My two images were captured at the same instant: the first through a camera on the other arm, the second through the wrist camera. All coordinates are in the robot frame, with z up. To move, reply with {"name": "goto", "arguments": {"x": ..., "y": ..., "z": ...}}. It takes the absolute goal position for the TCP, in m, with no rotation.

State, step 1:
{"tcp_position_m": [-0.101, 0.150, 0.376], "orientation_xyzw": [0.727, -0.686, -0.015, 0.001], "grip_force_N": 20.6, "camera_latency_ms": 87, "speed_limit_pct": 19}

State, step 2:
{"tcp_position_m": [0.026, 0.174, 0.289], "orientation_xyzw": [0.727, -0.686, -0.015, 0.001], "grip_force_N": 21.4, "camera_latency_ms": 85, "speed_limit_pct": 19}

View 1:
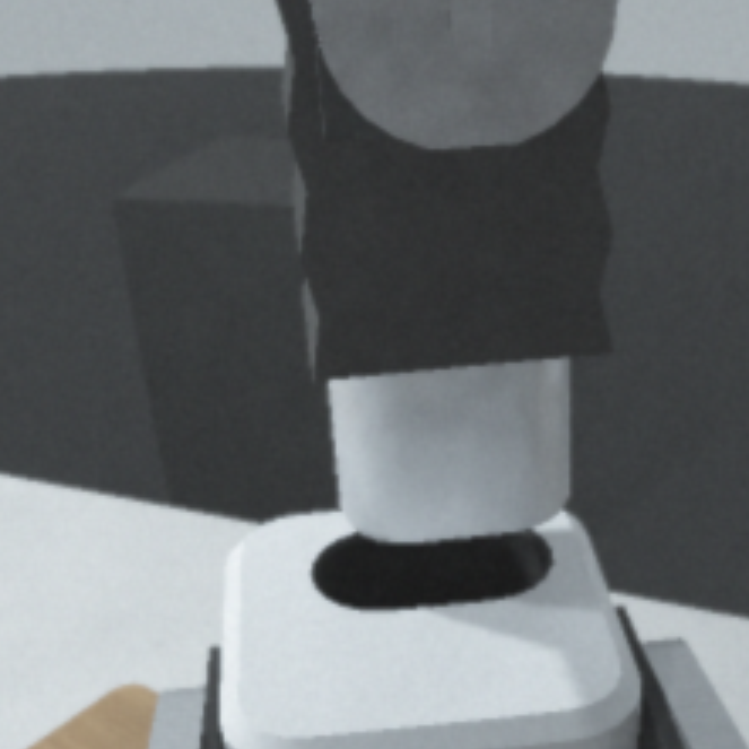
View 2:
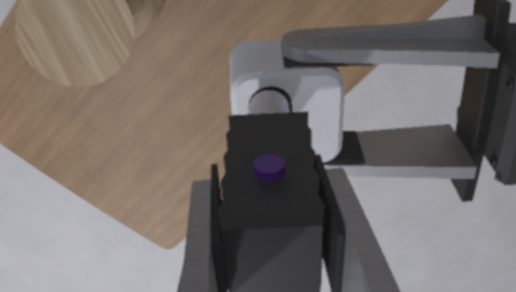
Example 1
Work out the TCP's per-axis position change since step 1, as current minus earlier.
[0.127, 0.024, -0.087]
